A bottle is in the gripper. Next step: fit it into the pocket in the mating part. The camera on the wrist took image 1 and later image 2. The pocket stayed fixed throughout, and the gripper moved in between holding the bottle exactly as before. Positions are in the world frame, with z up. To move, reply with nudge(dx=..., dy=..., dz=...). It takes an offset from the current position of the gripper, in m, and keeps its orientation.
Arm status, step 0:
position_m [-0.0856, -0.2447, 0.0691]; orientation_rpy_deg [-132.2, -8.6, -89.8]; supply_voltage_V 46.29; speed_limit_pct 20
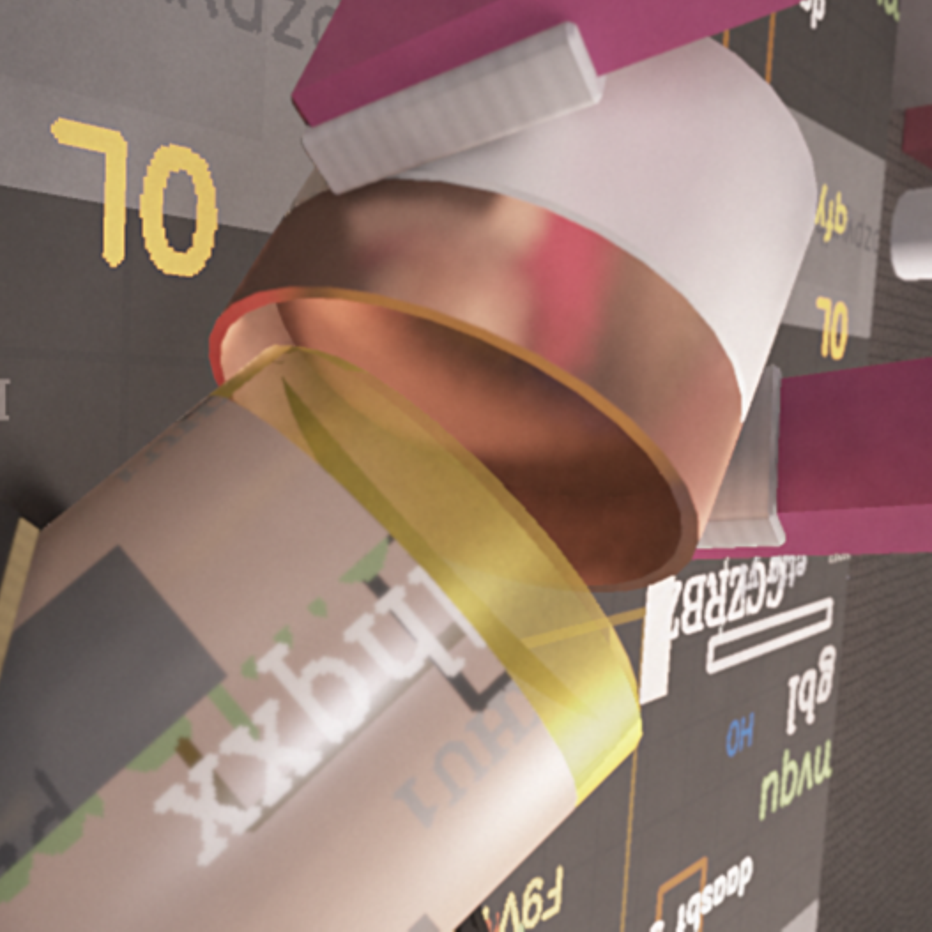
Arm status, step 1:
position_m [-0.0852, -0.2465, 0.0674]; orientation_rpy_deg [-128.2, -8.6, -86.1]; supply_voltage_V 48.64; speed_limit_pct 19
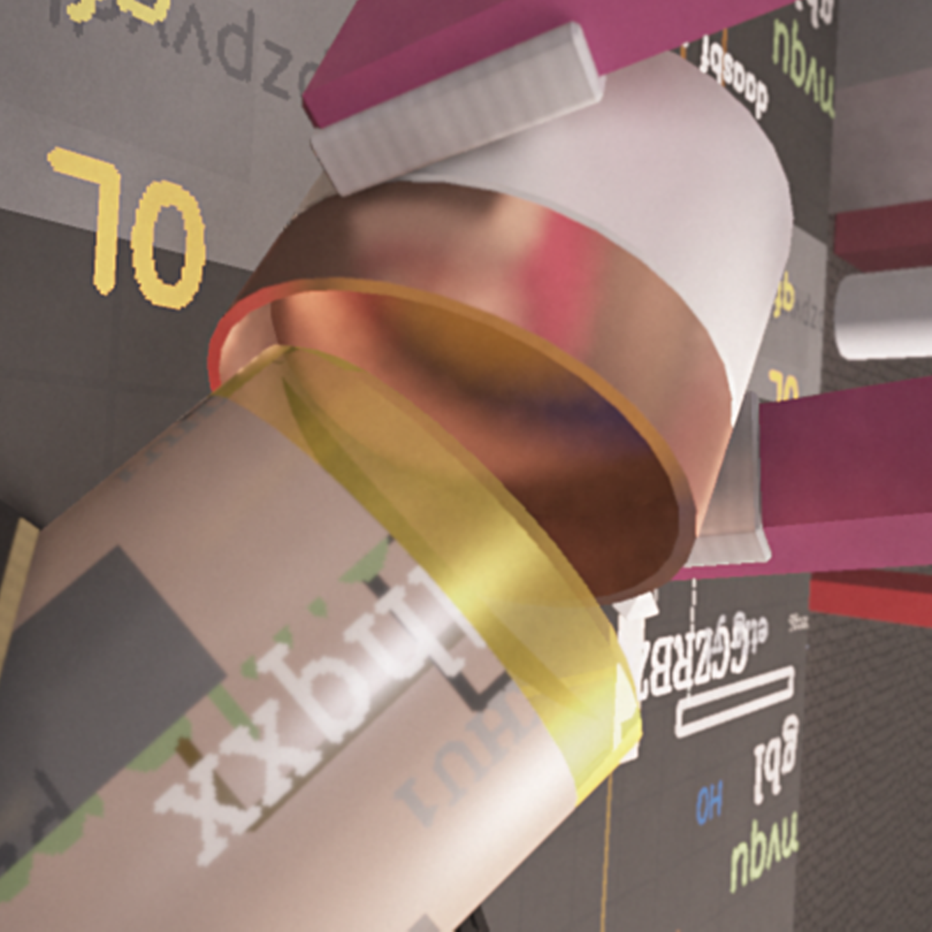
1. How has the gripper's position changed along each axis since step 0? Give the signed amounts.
[0.0004, -0.0018, -0.0017]

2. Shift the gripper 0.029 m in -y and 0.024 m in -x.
nudge(dx=-0.0240, dy=-0.0290, dz=0.0000)

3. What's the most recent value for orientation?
[-128.2, -8.6, -86.1]
